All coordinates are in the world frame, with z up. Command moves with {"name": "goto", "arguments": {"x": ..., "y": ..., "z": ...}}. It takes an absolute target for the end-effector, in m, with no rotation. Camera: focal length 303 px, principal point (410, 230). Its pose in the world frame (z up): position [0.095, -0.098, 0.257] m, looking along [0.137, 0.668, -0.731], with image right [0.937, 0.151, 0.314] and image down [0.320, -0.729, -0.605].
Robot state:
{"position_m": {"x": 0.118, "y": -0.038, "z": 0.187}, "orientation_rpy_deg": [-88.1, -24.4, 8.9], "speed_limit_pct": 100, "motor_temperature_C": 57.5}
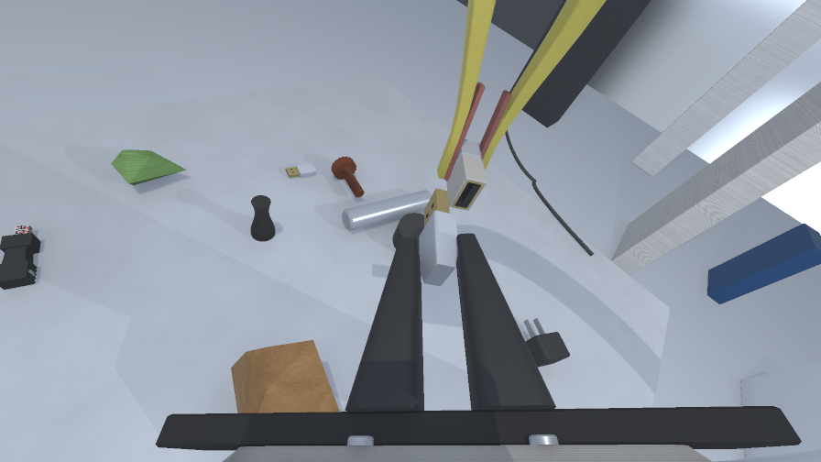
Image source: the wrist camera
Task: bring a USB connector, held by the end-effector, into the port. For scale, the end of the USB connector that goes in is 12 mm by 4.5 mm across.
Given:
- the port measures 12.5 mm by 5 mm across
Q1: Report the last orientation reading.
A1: [-88.1, -24.4, 8.9]

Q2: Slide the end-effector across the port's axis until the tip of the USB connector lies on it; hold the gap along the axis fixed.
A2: {"name": "goto", "arguments": {"x": 0.129, "y": -0.036, "z": 0.191}}
